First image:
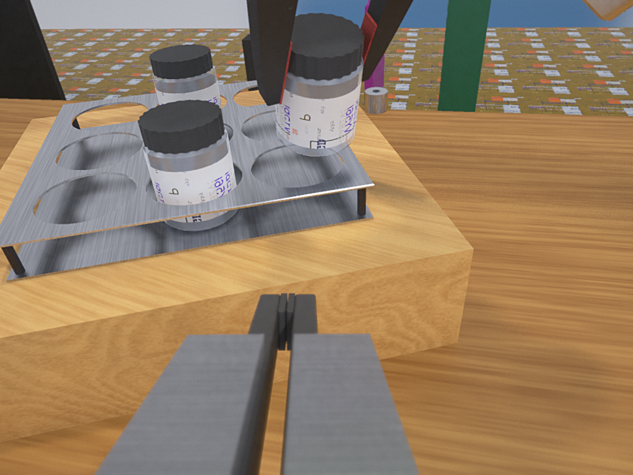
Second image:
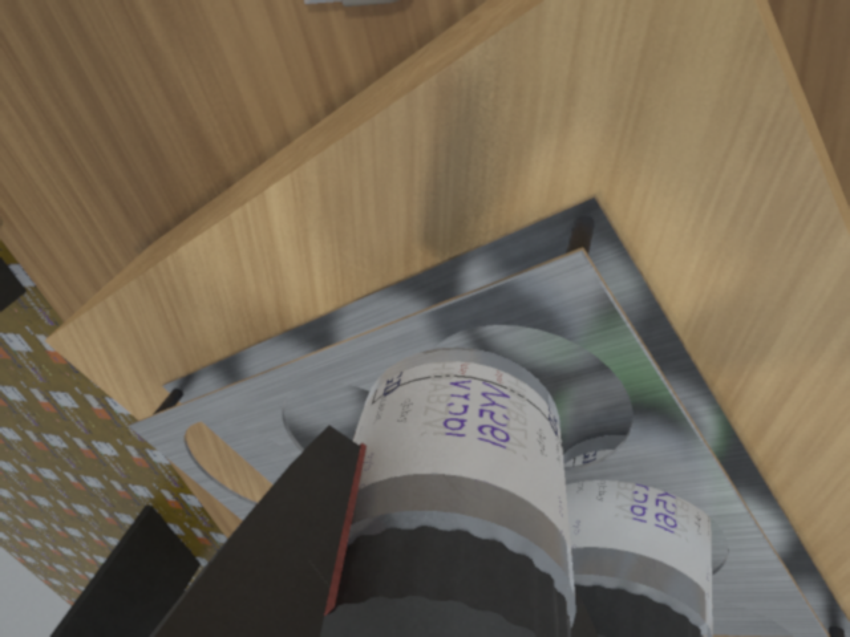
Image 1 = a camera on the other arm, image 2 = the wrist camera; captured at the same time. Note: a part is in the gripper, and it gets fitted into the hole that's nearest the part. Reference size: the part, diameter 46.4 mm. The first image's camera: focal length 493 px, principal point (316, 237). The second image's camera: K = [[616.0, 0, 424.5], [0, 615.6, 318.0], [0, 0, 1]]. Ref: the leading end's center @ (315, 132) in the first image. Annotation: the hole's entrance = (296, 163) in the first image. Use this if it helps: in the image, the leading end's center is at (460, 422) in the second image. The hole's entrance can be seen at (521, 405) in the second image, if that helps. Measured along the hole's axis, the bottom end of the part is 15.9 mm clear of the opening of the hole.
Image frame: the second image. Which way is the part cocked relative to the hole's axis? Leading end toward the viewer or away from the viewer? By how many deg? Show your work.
If it were straight, the part would be seen about 53° from end-on
It's seen about 41° from end-on
Its tail end leans 53 - 41 = 12° toward the viewer, so its leading end points away from the viewer
Final answer: 12° away
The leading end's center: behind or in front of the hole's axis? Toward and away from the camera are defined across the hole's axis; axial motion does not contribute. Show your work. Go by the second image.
The second image: leading end at (460, 422), hole at (521, 405)
The first image: leading end at (315, 132), hole at (296, 163)
Let g be the gap along the axis, d the offset away from the second image's camera, and s the offset to the right in the second image
s ≈ -13.1 mm
In the second image it looks 7.9 mm out along the axis: 0.77 g + 0.64 d + 0.03 s = 7.9
In the first image it looks 12.5 mm across the axis (right is positive): -0.81 d - 0.58 s = 12.5
Solving: g = 15.8 mm, d = -6.1 mm
Final answer: in front
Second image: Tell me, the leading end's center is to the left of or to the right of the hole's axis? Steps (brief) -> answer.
Leading end at (460, 422), hole at (521, 405)
Gap along the axis ≈ 15.9 mm
Pushed straight in, it lands at (477, 375)
Its miss has a component of 50.7 px to the left
Scale that way ≈ 3.89 px/mm
Offset = 50.7 / 3.89 = 13.0 mm
Final answer: left
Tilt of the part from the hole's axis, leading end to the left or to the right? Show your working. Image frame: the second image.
Leading end at (460, 422)
50 mm back along its center line: (438, 615)
If it were straight, that would be at (387, 630)
The difference has a component of 45.2 px to the right
At about 5.69 px/mm, that's 45.2 / 5.69 = 7.9 mm
Its tail end leans asin(7.9 / 50) = 9° that way, so its leading end points to the left
Final answer: left
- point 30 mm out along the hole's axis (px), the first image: (292, 116)
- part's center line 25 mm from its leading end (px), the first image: (317, 96)
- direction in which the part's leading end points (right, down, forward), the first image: [-0.04, 0.64, 0.77]
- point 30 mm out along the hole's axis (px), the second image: (495, 503)
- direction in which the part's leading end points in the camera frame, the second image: [0.13, -0.52, 0.84]
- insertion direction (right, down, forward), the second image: [0.31, -0.64, 0.70]
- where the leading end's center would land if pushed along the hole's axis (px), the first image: (316, 156)
